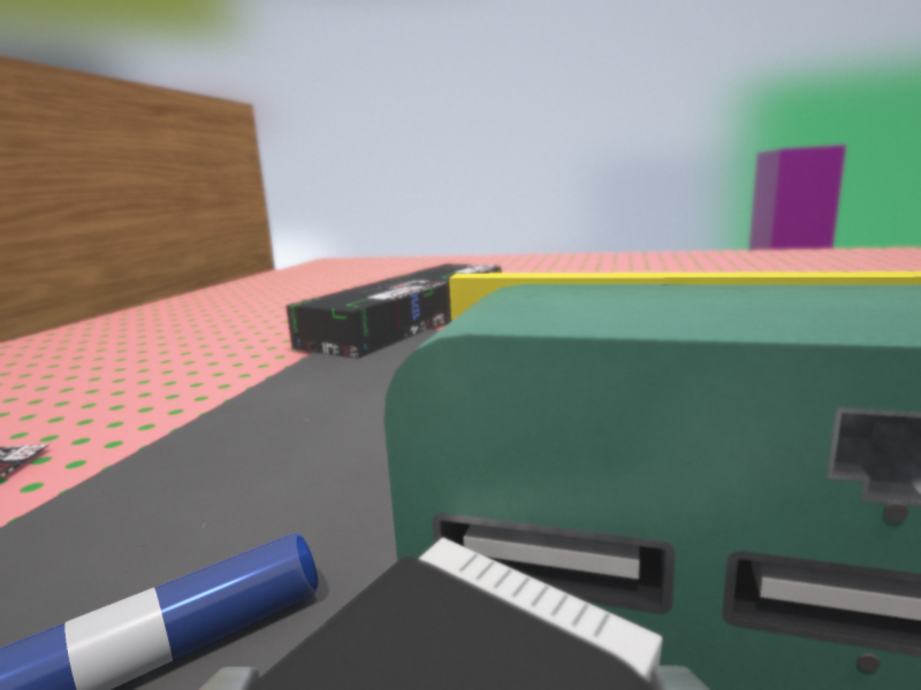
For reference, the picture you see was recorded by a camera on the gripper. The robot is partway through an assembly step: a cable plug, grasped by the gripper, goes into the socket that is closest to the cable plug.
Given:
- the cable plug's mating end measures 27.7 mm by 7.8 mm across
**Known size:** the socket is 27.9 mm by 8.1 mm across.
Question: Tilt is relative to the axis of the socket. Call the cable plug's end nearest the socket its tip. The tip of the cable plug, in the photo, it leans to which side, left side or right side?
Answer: right
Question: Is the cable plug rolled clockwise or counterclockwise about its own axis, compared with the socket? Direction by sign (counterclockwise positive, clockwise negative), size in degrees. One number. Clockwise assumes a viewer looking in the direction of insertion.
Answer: -3
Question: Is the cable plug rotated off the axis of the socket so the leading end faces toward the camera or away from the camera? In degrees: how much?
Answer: Toward, 5°
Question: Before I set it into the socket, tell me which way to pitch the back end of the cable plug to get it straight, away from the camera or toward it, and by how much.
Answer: Toward the camera by 5°
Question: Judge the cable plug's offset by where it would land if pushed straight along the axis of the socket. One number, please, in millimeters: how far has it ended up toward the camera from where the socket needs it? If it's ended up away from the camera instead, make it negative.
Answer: -1 mm
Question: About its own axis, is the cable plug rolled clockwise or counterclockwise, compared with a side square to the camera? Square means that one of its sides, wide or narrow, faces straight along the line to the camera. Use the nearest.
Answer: Counterclockwise
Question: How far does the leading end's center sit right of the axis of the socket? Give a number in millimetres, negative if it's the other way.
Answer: 0
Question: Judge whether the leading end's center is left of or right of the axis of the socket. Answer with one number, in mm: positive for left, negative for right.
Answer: 0
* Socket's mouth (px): [546, 561]
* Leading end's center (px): [538, 607]
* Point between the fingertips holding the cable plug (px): [454, 687]
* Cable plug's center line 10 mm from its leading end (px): [492, 668]
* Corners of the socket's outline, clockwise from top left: [439, 519], [665, 548], [662, 606], [443, 572]
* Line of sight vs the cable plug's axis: 49°
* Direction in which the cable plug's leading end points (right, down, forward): [0.58, -0.27, 0.77]
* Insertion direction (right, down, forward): [0.29, -0.28, 0.92]
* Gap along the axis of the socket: 7 mm
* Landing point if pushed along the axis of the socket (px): [547, 571]
